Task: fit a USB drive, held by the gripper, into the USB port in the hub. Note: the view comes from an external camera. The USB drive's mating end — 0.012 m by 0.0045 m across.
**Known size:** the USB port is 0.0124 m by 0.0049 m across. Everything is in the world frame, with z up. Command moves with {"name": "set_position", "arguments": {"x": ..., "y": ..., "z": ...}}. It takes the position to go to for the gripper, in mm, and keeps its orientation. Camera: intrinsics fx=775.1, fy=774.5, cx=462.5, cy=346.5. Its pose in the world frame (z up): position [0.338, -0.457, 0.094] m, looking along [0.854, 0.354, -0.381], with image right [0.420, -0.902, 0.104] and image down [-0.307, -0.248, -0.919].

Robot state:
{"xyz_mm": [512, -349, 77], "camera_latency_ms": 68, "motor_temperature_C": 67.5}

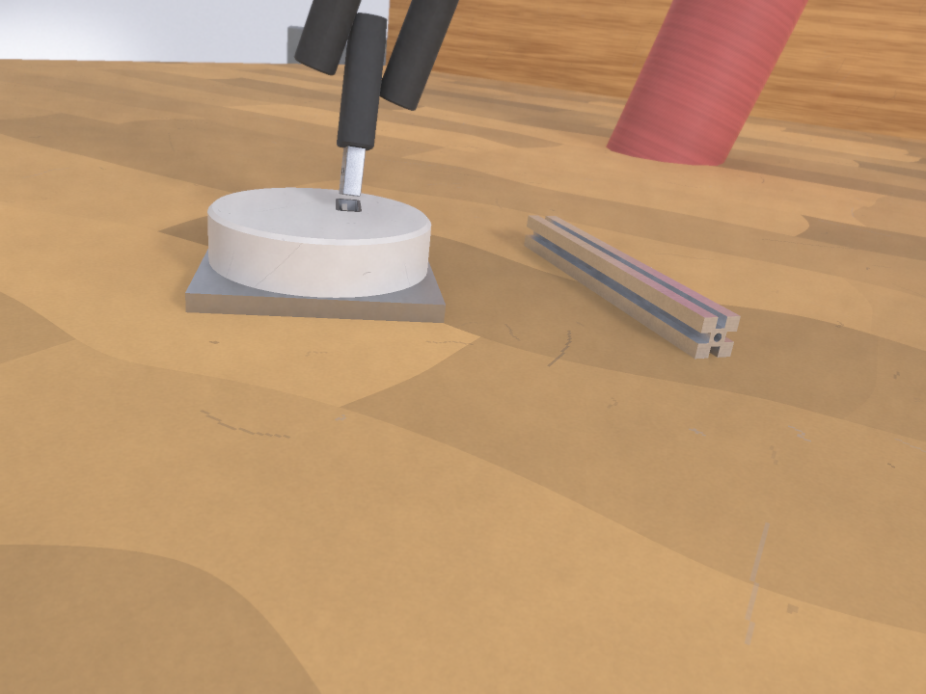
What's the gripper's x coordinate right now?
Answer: 512
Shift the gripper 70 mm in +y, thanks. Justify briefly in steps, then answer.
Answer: Now at [512, -349, 77]
Move by [0, 70, 0]
x: 512 + 0 = 512
y: -349 + 70 = -279
z: 77 + 0 = 77
Final answer: {"name": "set_position", "arguments": {"x": 512, "y": -279, "z": 77}}
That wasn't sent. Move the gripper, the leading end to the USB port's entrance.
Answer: {"name": "set_position", "arguments": {"x": 514, "y": -347, "z": 74}}
